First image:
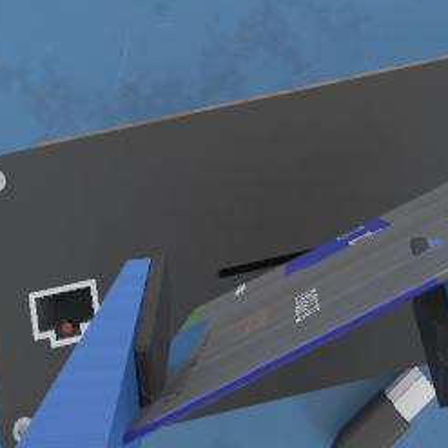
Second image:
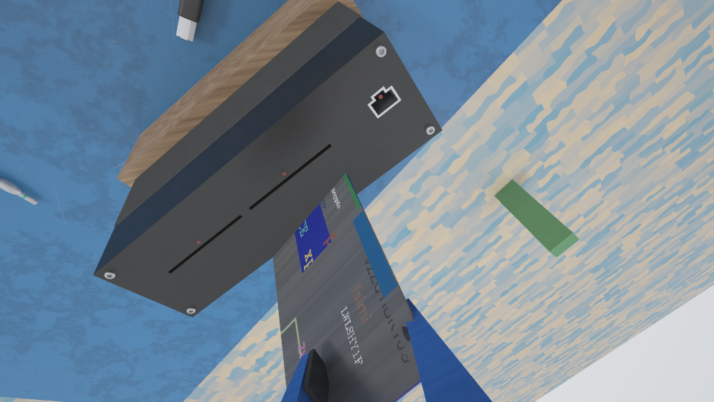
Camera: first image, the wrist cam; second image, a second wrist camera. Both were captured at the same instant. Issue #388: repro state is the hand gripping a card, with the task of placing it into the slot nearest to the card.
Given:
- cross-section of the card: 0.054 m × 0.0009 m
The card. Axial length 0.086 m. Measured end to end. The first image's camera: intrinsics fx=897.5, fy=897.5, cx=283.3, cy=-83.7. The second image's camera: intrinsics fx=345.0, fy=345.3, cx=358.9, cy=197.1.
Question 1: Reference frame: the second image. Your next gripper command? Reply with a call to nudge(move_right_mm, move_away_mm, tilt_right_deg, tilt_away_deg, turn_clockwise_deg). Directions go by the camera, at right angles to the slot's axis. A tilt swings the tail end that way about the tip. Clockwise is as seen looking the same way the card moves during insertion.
nudge(-4.8, -1.4, 0, 0, 13)
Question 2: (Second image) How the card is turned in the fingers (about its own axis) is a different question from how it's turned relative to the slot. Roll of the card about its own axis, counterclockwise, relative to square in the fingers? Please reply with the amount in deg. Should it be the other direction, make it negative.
21.6
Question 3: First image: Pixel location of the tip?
[330, 243]
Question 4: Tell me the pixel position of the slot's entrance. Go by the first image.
[342, 246]
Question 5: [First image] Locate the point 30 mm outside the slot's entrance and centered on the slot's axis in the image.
[352, 258]
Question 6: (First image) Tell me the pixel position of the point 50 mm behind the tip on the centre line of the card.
[346, 272]
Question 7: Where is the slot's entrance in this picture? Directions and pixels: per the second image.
[289, 177]
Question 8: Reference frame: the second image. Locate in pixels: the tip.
[308, 217]
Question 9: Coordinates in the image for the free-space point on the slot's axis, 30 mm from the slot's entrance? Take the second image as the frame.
[296, 213]
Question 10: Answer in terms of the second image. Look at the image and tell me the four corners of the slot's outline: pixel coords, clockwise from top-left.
[249, 207], [328, 144], [331, 146], [251, 209]
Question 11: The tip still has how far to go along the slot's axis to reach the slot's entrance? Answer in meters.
0.0330 m
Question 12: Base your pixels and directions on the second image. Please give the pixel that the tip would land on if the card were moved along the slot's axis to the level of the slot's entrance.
[299, 178]
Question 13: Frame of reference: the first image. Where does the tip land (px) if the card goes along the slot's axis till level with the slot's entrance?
[323, 232]
